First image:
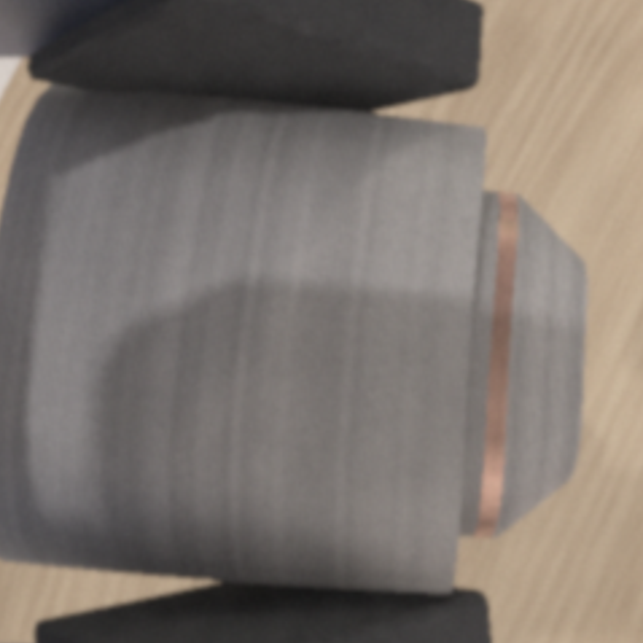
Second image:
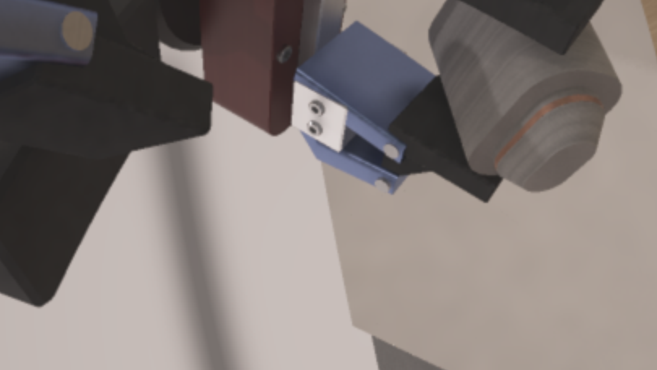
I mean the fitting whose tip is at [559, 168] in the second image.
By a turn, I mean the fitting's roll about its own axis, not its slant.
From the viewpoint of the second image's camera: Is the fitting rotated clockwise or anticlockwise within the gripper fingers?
Clockwise

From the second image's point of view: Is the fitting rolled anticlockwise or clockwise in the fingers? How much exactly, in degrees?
11° clockwise

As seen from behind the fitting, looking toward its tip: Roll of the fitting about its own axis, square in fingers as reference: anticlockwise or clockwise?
Anticlockwise

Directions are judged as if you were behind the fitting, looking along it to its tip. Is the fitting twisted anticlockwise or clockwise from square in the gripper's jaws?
Anticlockwise
